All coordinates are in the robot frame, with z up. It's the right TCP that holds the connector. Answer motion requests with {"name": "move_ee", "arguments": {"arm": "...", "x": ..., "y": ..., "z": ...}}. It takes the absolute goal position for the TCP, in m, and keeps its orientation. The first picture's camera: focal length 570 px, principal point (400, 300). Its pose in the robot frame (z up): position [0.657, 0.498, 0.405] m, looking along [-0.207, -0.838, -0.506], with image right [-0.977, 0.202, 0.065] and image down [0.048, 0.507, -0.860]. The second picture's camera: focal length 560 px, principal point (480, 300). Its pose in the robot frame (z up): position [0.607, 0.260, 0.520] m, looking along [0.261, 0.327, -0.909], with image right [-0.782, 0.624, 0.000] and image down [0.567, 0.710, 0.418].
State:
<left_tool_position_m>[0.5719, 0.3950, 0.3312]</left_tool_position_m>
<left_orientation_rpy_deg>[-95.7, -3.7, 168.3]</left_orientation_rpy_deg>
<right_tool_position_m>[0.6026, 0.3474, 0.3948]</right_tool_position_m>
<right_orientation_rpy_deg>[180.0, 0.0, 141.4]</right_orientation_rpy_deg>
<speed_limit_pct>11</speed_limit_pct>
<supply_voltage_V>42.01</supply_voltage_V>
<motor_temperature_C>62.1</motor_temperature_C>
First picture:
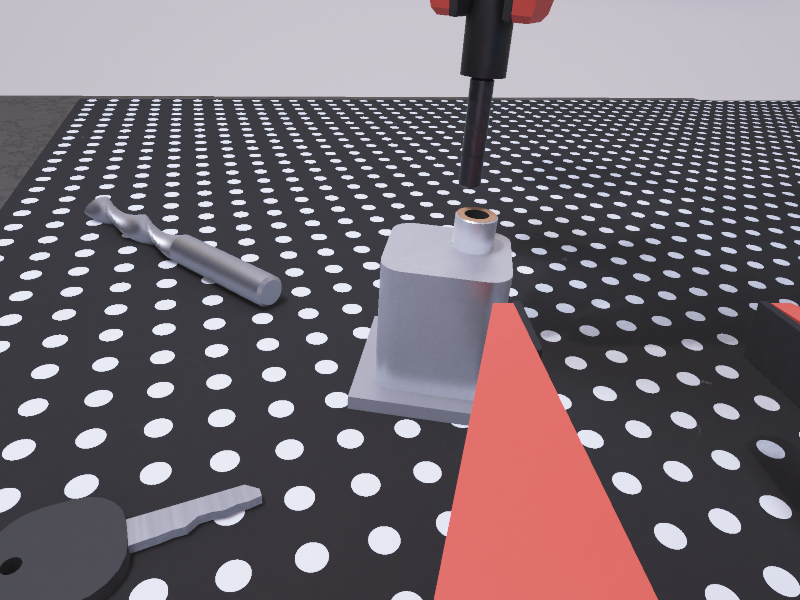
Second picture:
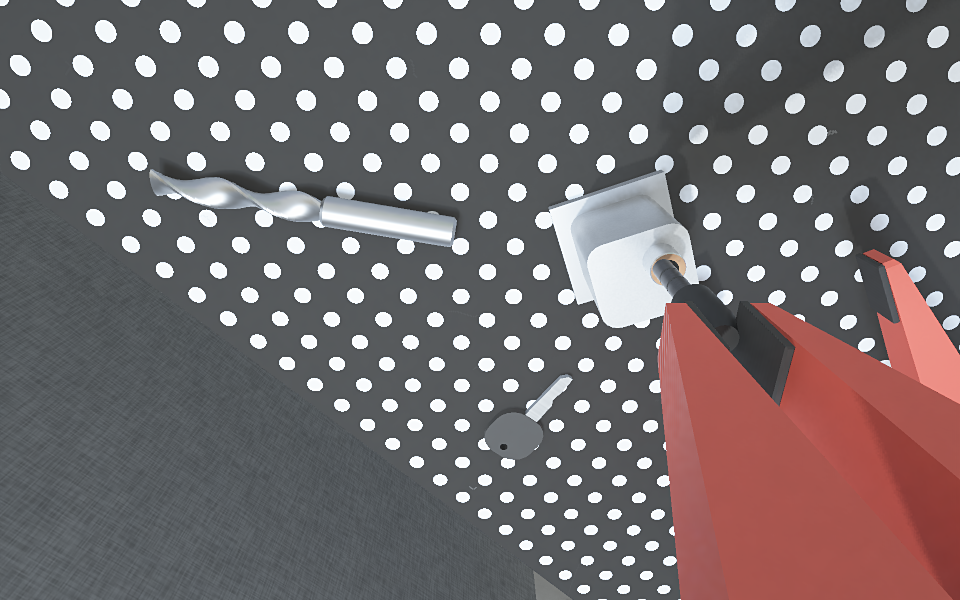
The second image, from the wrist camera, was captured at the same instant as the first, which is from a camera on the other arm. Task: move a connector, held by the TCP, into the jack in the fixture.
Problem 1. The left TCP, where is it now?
[0.5719, 0.3950, 0.3312]
